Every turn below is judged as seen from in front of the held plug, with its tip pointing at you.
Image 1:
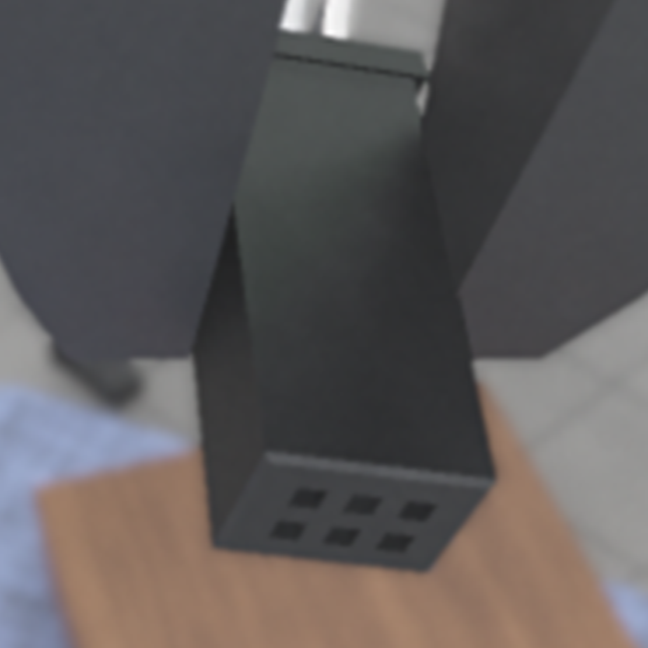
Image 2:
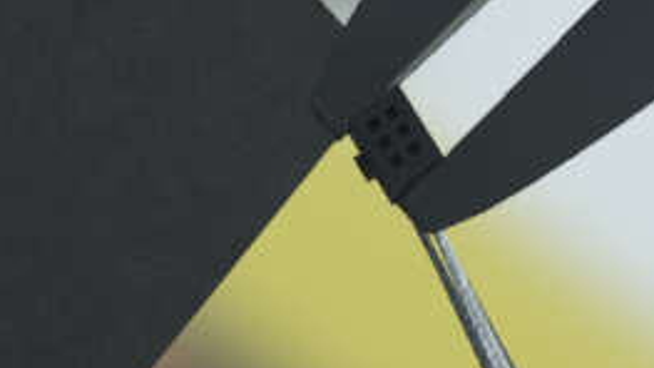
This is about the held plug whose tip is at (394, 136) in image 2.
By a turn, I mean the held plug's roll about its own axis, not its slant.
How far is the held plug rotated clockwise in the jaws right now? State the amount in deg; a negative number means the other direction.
11
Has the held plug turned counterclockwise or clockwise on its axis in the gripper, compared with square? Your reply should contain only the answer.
clockwise
